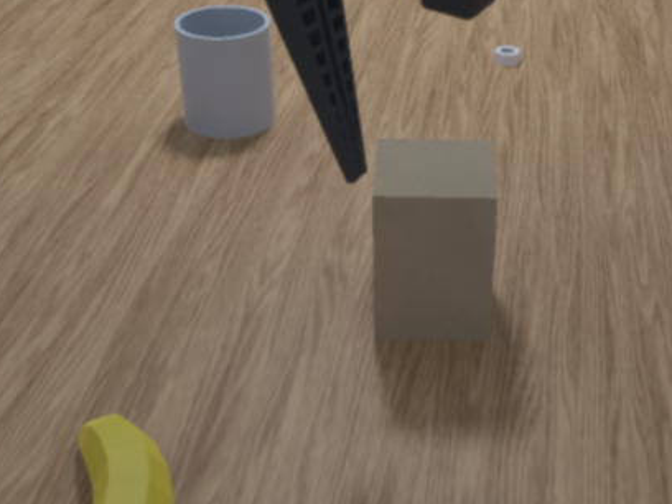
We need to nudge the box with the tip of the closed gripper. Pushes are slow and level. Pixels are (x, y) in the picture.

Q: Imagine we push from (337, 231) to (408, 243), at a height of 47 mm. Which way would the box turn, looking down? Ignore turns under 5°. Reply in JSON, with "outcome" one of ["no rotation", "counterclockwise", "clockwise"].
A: {"outcome": "counterclockwise"}
